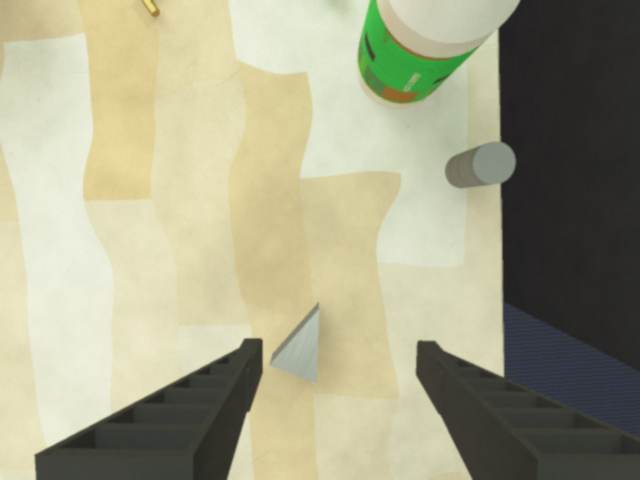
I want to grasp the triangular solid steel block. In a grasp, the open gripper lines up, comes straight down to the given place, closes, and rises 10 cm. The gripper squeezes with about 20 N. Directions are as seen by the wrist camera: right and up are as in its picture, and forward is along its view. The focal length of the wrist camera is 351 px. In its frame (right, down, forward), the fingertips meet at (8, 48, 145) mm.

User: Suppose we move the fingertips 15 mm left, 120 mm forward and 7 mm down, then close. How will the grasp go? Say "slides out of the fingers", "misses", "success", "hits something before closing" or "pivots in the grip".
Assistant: success

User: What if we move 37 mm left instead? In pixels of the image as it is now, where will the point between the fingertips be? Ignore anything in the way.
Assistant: (249, 357)

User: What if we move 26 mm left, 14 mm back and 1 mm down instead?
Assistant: (272, 372)
